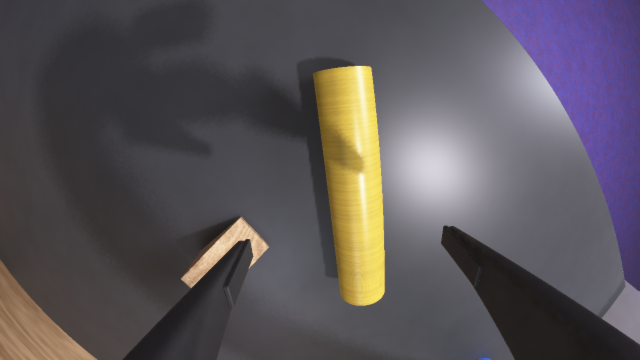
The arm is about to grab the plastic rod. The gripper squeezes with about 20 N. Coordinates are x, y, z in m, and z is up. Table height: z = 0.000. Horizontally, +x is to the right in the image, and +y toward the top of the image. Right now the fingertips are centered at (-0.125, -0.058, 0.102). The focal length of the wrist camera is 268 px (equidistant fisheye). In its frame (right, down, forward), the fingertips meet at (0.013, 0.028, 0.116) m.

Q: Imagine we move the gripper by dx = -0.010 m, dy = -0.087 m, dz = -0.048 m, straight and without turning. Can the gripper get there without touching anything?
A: Yes
